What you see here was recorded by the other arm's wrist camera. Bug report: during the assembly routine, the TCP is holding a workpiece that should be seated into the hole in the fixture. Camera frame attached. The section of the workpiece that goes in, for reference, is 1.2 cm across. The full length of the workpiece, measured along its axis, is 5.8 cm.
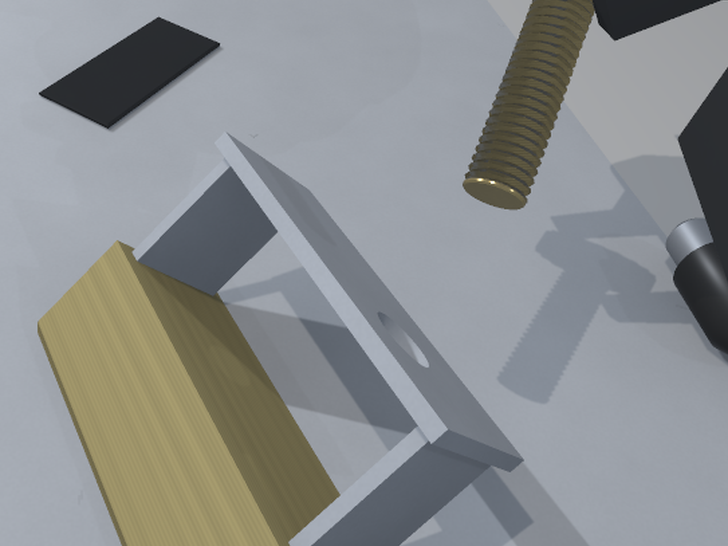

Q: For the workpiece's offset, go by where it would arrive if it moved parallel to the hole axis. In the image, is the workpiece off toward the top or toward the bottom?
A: Top

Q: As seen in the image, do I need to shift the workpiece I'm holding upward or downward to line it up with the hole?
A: downward

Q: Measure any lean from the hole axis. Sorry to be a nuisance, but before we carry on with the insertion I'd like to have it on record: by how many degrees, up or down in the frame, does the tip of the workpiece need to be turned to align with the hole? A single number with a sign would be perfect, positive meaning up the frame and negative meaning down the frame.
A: +25°

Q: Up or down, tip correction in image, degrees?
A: Up 25°

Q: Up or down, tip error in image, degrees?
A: Down 25°

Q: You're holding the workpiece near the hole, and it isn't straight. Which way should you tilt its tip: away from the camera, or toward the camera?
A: away

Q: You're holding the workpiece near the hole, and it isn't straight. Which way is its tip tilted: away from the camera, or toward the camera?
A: toward

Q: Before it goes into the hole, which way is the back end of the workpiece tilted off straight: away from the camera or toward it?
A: The back end is tilted 20° away from the camera.
